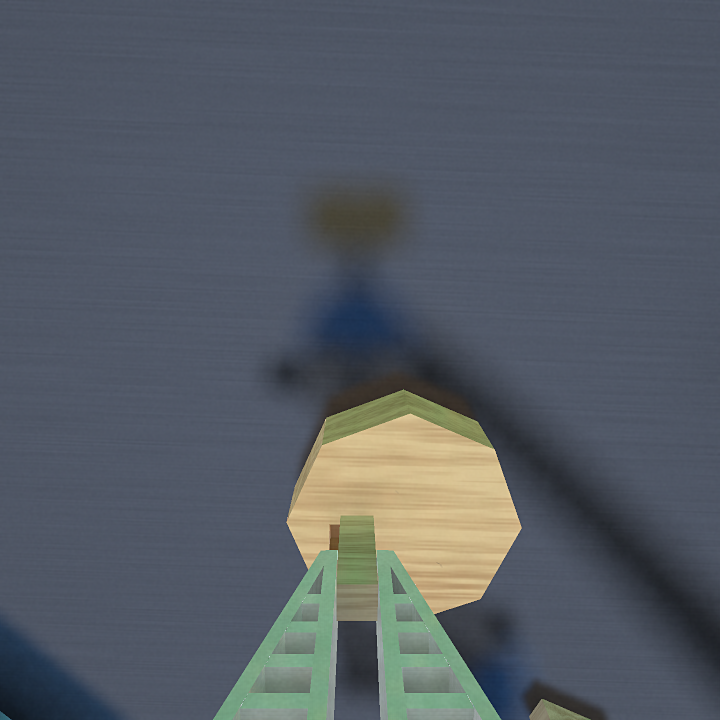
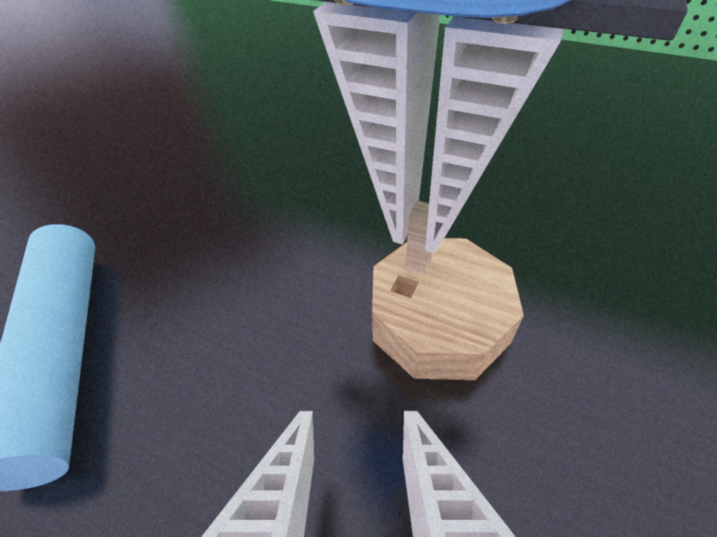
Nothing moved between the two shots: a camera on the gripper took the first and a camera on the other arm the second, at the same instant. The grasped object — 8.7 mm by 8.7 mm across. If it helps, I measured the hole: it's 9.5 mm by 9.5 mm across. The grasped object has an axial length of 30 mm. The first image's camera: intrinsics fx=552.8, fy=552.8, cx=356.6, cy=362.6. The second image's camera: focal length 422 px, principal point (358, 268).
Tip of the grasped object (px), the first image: (357, 530)
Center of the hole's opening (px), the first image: (346, 540)
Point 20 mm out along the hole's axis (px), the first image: (344, 585)
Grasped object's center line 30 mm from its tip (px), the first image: (357, 602)
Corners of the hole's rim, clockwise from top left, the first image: (329, 524), (363, 525), (362, 555), (328, 554)
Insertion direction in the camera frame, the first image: [0.00, -0.24, 0.97]
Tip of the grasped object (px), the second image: (417, 265)
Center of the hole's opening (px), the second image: (404, 286)
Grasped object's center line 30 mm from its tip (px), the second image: (424, 210)
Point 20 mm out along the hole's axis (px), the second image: (406, 254)
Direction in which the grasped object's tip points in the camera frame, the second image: [0.02, 0.68, 0.74]
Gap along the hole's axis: 7 mm
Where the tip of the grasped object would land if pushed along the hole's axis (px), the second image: (416, 276)
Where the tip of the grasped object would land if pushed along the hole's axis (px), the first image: (357, 516)
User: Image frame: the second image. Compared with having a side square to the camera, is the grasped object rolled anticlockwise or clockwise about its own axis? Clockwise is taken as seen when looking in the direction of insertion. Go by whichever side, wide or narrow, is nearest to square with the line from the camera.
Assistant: Clockwise
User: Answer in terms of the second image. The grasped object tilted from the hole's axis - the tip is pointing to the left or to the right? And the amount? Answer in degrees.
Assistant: Left, 1 degree
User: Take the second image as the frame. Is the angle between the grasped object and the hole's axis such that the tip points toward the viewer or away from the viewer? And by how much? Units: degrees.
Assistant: Toward, 2 degrees
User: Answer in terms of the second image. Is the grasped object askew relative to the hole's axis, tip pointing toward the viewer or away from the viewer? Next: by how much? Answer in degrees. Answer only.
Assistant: Toward, 2 degrees
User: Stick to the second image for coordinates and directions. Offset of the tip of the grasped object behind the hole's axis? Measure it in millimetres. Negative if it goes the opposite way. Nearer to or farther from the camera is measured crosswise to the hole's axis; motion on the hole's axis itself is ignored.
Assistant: 6
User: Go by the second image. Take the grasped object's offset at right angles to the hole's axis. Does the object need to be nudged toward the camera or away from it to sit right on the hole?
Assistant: Toward it
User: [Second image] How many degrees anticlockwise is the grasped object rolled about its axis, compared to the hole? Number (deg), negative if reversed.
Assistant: 2
